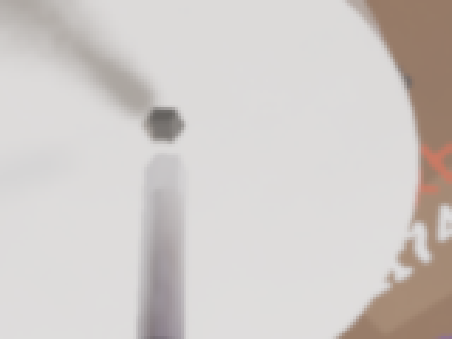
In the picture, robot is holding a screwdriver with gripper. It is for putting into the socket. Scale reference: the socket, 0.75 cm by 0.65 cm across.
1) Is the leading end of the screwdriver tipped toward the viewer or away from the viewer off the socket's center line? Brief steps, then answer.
If it were straight, the screwdriver would be seen about 30° from end-on
It's seen about 35° from end-on
Its back end leans 35 - 30 = 5° away from the viewer, so its leading end points toward the viewer
Answer: Toward

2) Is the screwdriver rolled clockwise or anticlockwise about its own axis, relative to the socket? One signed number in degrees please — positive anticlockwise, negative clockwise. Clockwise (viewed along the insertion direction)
-3

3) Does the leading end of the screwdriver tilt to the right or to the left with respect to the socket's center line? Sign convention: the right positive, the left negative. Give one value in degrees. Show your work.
Leading end at [166, 167]
30 mm back along its center line: [162, 295]
If it were straight, that would be at [175, 280]
The difference has a component of 14.3 px to the left
At about 7.37 px/mm, that's 14.3 / 7.37 = 1.9 mm
Its back end leans asin(1.9 / 30) = 4° that way, so its leading end points to the right
Answer: 4
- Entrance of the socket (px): [163, 125]
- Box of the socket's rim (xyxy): [142, 107, 185, 143]
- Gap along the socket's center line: 11.6 mm
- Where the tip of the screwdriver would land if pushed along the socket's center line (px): [163, 131]
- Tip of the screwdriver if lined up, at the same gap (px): [166, 161]
